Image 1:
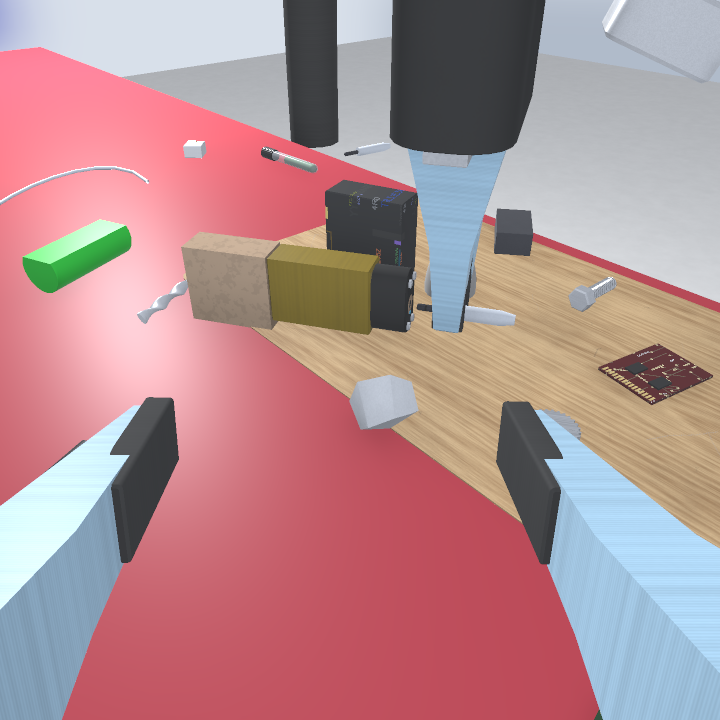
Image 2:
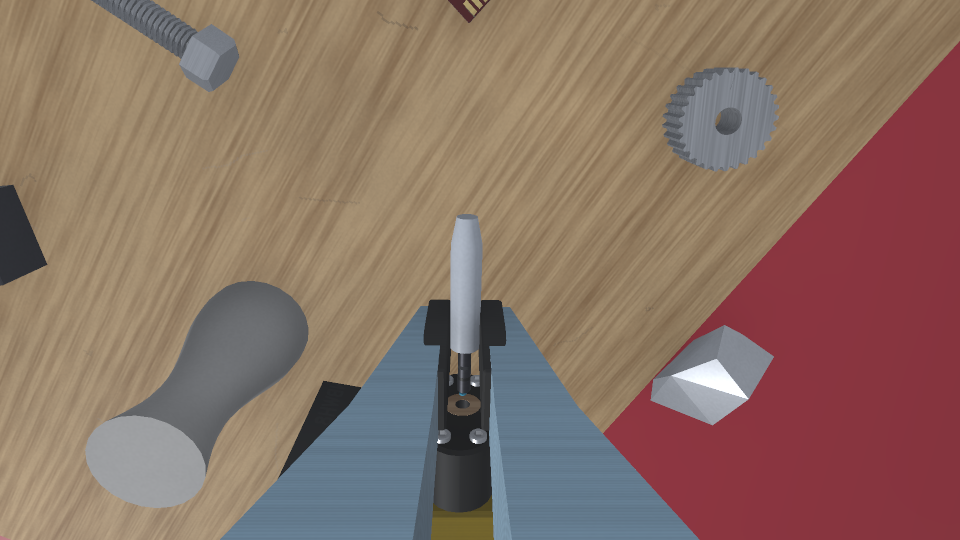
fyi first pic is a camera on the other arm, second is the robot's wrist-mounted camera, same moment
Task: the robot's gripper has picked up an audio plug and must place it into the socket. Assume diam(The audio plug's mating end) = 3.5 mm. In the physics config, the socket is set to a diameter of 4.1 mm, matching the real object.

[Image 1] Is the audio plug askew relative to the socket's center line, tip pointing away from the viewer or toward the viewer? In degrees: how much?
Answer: 0°
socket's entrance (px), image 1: [410, 304]
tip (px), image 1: [417, 306]
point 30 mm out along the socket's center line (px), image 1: [468, 312]
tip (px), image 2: [463, 390]
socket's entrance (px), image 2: [462, 404]
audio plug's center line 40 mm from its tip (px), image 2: [466, 252]
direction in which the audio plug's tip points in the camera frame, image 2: [-0.03, 0.93, 0.37]
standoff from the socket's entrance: 3.9 mm
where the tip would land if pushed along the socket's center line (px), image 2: [463, 402]
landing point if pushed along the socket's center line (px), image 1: [409, 305]
